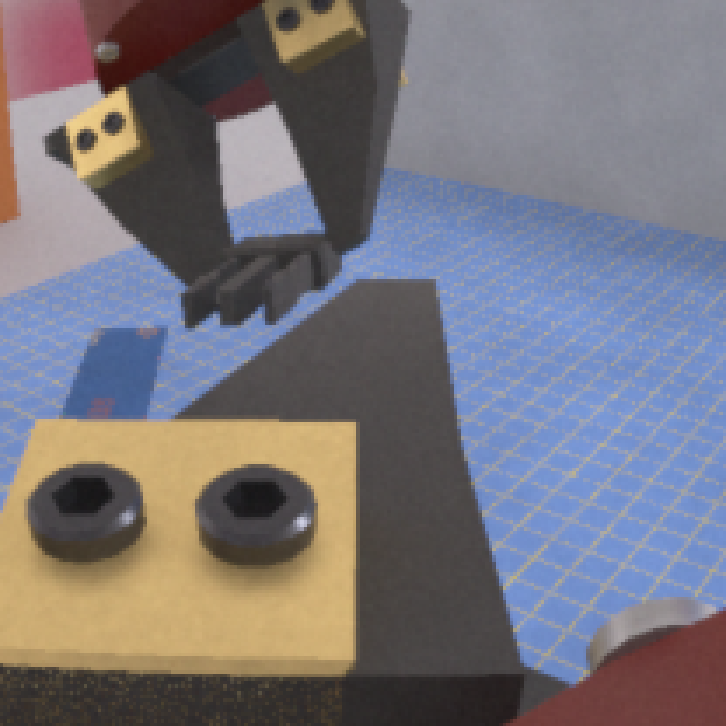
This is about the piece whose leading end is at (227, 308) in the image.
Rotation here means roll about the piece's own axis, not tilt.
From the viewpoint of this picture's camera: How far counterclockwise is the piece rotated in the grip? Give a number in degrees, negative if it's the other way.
-22.2

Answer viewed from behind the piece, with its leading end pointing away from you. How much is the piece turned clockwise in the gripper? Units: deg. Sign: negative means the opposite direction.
-22.2

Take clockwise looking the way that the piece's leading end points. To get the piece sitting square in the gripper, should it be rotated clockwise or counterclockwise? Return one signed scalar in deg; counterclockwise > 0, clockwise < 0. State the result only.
-22.2
